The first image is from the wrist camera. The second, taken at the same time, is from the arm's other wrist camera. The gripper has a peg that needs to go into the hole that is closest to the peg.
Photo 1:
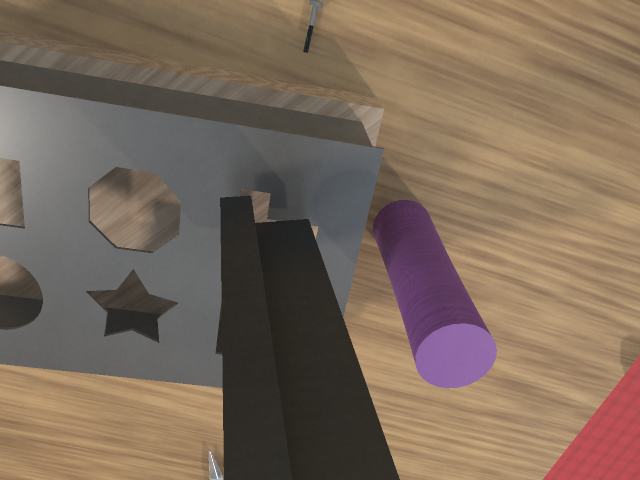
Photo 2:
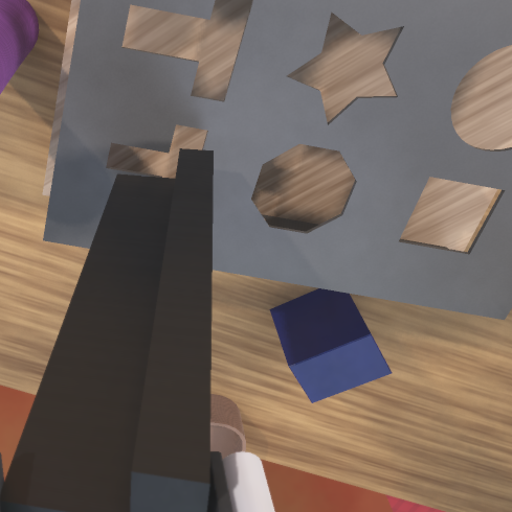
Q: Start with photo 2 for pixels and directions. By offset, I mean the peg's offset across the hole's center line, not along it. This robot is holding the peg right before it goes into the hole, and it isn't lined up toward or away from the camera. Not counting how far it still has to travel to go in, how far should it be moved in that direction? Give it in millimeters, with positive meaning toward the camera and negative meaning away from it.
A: +6.1 mm

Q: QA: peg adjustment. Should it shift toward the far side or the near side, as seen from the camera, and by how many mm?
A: Near side, 6.1 mm

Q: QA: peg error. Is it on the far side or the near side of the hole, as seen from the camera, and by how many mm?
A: Far side, 6.1 mm

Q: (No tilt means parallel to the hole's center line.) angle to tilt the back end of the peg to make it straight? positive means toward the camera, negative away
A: -2.4°

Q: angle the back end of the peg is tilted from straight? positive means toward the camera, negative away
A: +2.4°

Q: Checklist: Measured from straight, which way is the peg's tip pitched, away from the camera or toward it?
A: The tip is pitched 2.4° away from the camera.

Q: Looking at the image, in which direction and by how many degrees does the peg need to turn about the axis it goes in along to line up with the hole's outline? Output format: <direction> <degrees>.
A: clockwise 10.2

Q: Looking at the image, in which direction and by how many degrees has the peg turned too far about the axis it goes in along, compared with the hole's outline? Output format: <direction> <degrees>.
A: counterclockwise 10.2

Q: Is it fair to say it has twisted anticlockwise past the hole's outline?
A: Yes

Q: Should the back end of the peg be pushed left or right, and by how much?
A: Right, 7.4°

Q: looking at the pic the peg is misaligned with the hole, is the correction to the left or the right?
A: to the left
